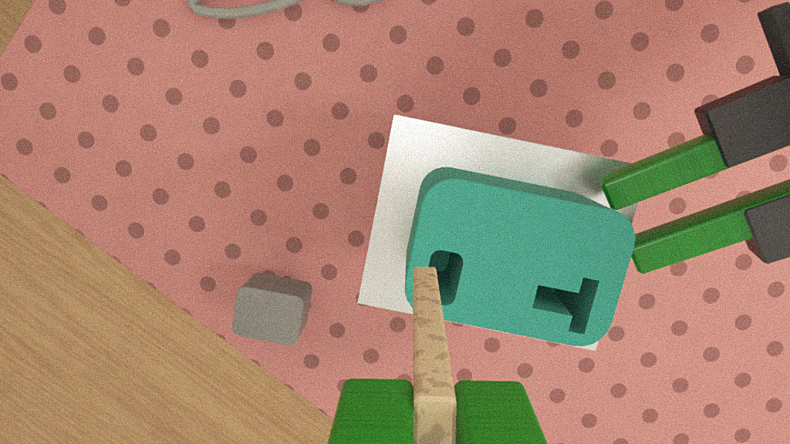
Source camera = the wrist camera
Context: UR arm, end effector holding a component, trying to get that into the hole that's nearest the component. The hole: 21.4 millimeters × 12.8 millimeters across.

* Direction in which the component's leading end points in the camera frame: [0.03, -0.19, 0.98]
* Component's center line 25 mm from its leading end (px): (426, 317)
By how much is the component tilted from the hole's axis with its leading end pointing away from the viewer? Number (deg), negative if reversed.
0
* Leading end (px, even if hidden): (424, 290)
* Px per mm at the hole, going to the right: 2.6
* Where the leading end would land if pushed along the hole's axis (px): (422, 265)
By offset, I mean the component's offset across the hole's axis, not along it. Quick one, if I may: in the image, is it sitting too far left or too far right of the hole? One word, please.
left
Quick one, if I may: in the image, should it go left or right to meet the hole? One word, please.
right
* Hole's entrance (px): (442, 278)
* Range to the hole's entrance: 21.2 cm
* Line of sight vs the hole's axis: 17 degrees
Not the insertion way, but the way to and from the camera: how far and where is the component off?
5.9 mm too close to the camera
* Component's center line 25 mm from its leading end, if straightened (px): (426, 317)
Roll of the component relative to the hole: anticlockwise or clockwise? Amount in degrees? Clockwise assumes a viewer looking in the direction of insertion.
Anticlockwise, 11 degrees
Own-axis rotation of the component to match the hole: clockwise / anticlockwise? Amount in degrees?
Clockwise, 11 degrees
